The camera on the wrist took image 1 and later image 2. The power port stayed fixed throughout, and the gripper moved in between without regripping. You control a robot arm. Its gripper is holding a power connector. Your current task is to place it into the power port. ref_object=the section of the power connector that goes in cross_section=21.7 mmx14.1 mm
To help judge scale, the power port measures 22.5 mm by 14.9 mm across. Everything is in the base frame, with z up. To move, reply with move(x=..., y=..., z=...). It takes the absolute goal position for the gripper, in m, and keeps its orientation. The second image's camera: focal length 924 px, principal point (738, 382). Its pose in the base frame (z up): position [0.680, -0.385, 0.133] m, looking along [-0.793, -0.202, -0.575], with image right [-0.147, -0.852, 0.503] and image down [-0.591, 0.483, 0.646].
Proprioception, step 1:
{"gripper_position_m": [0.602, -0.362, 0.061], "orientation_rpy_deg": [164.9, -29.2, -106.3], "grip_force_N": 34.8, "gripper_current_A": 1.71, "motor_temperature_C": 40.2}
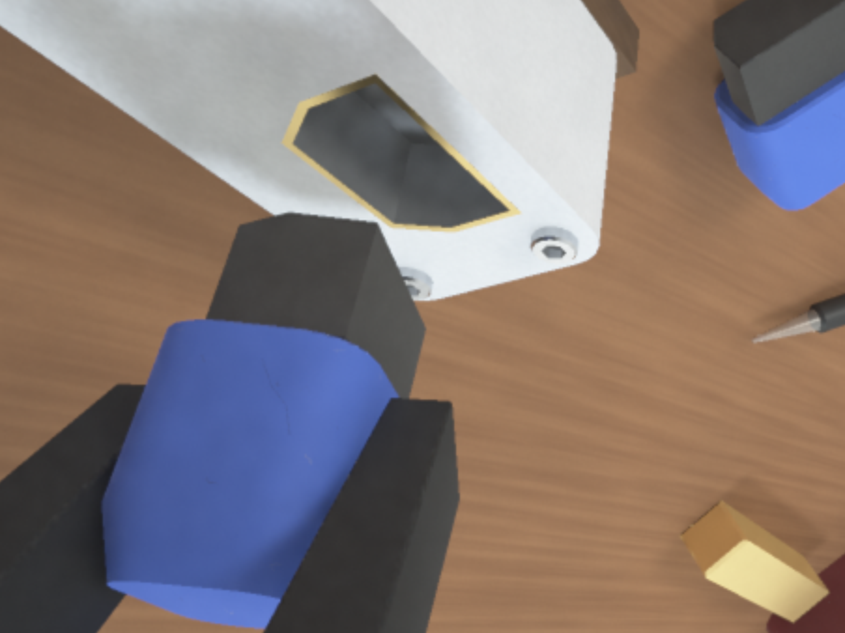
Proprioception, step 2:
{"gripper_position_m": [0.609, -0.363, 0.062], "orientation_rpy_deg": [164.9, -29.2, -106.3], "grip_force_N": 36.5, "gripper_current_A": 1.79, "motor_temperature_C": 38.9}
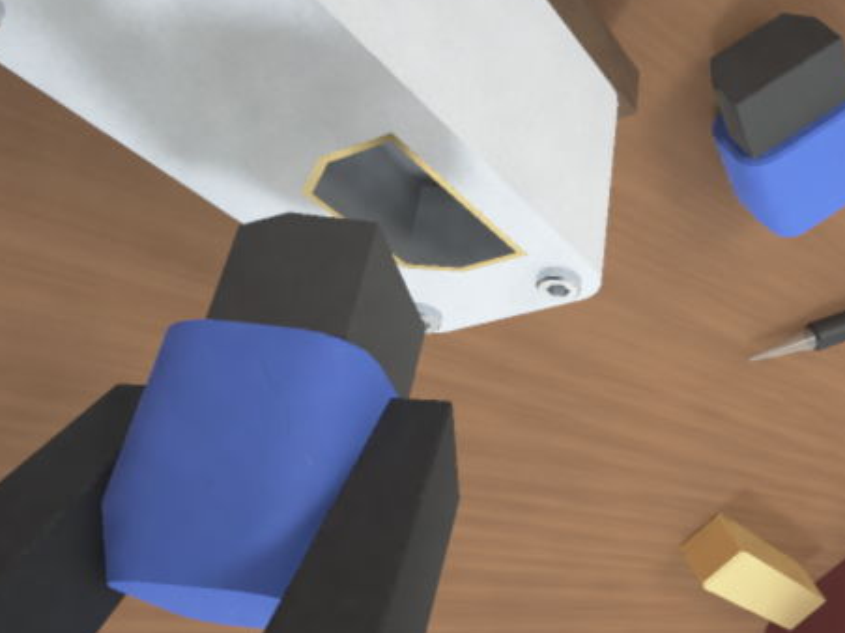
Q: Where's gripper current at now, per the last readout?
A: 1.79 A
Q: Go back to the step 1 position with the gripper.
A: move(x=0.602, y=-0.362, z=0.061)
